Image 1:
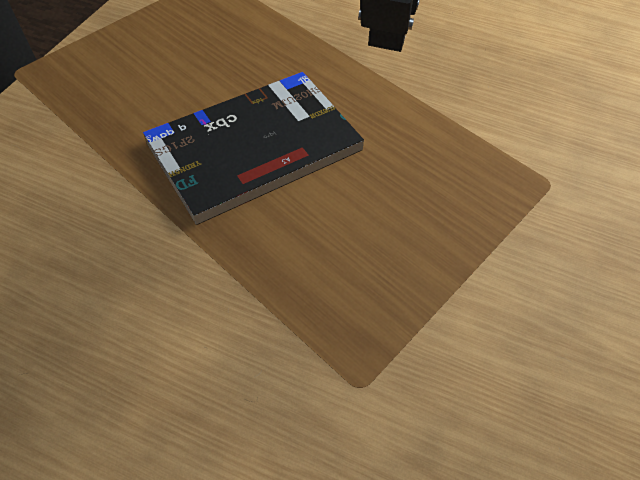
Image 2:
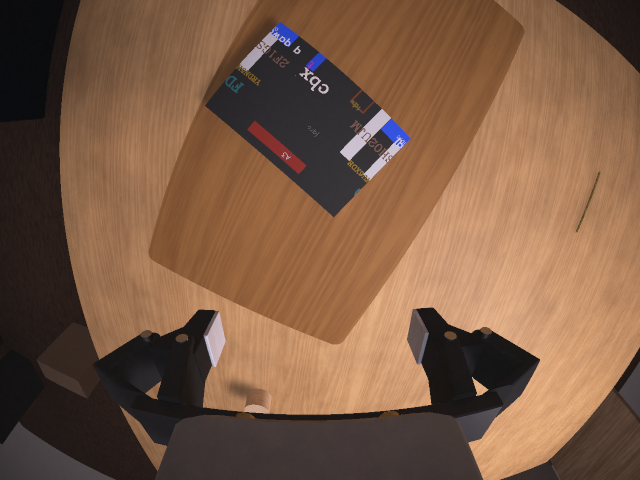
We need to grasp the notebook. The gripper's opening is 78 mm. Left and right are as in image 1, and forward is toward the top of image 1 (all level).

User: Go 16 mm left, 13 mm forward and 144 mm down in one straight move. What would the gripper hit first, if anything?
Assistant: The table
